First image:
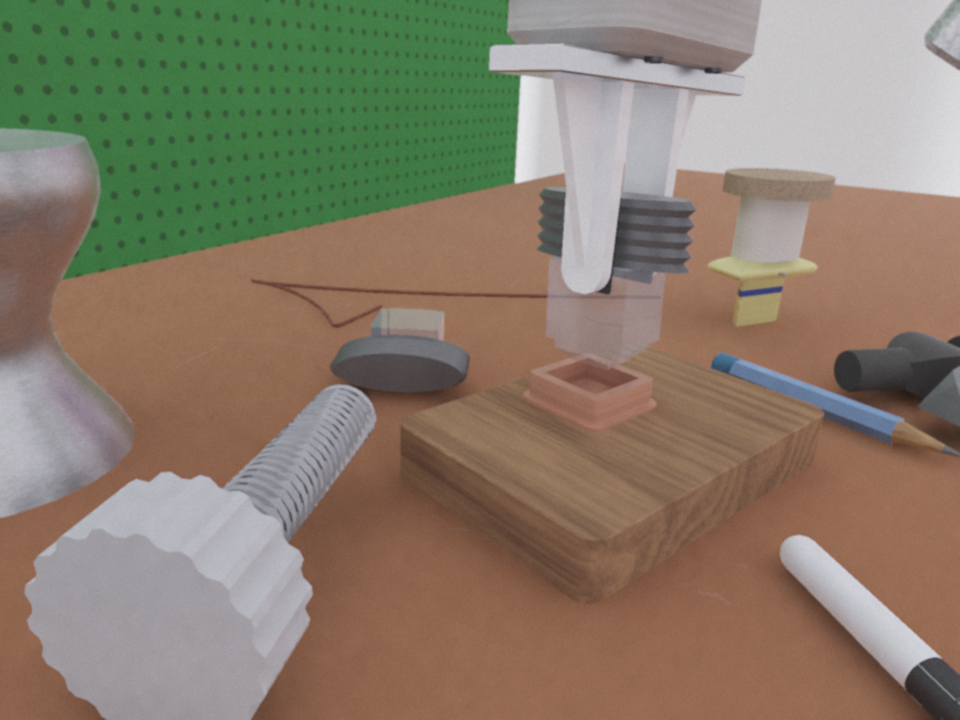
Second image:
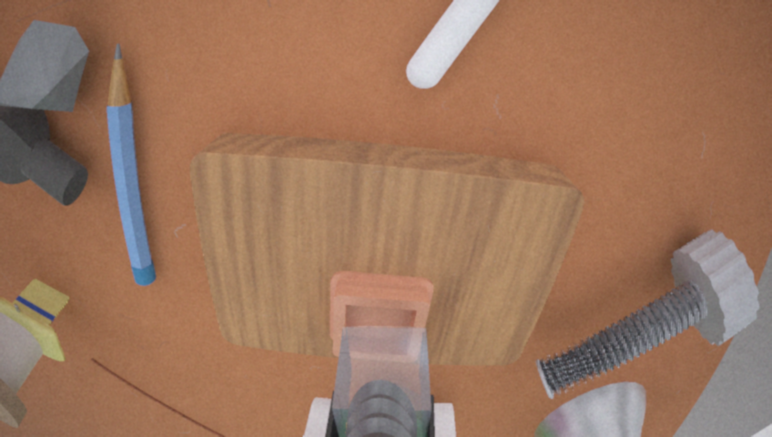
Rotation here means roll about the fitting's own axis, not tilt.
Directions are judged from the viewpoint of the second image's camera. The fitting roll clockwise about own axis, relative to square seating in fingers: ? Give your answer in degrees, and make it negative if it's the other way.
0
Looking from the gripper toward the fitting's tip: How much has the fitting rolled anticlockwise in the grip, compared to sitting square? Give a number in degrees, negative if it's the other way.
0
